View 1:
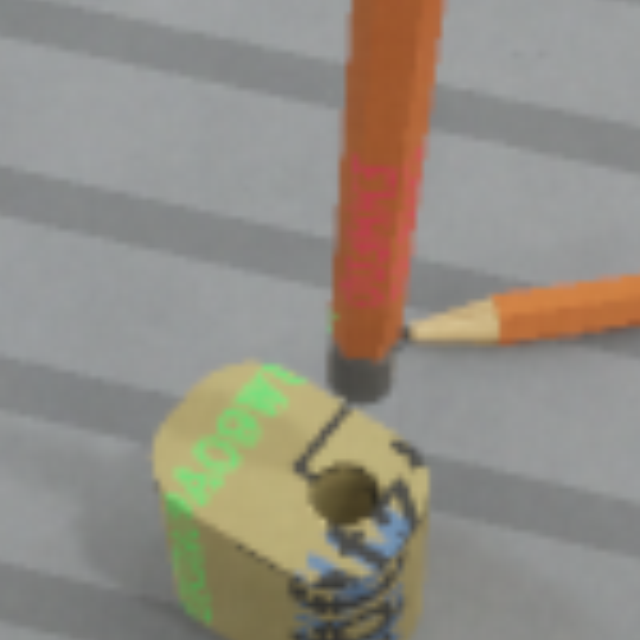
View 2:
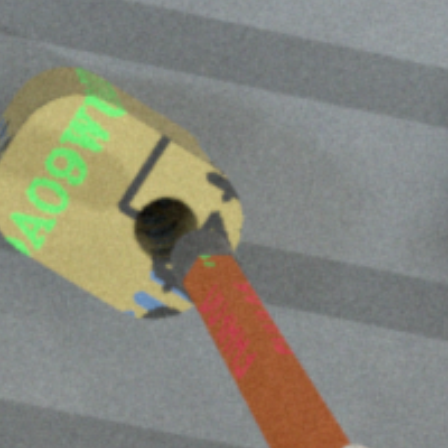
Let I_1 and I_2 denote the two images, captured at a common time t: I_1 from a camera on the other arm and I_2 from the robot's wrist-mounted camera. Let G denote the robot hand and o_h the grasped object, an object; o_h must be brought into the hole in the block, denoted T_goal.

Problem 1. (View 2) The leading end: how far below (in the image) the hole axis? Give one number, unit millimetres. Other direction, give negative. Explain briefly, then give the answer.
Leading end at (199, 256), hole at (166, 228)
Gap along the axis ≈ 22.1 mm
Pushed straight in, it lands at (179, 219)
Its miss has a component of 9.4 px toward the top of the picture
Scale that way ≈ 6.81 px/mm
Offset = 9.4 / 6.81 = 1.4 mm
Answer: -1.4
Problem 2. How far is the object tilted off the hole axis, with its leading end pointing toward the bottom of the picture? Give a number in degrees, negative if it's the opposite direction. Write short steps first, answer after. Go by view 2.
Leading end at (199, 256)
50 mm back along its center line: (288, 410)
If it were straight, that would be at (262, 372)
The difference has a component of 38.8 px toward the bottom of the picture
At about 9.26 px/mm, that's 38.8 / 9.26 = 4.2 mm
Its tail end leans asin(4.2 / 50) = 5° that way, so its leading end points toward the top of the picture
Answer: -5
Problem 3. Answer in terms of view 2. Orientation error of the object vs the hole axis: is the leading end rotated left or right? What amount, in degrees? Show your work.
Leading end at (199, 256)
50 mm back along its center line: (288, 410)
If it were straight, that would be at (262, 372)
The difference has a component of 27.5 px right
At about 9.66 px/mm, that's 27.5 / 9.66 = 2.8 mm
Its tail end leans asin(2.8 / 50) = 3° that way, so its leading end points left
Answer: Left, 3 degrees
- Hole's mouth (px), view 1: (344, 492)
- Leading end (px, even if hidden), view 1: (360, 379)
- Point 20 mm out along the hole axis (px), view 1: (343, 399)
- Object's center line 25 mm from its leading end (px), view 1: (373, 250)
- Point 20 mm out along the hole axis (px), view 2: (183, 262)
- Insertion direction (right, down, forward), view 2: [-0.02, -0.21, 0.98]
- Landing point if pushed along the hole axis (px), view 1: (359, 484)
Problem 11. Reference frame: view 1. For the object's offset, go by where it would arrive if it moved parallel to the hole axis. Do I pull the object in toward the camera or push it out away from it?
Pull it in toward the camera, 1.3 mm.
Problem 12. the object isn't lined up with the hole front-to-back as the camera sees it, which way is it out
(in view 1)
back, away from the camera
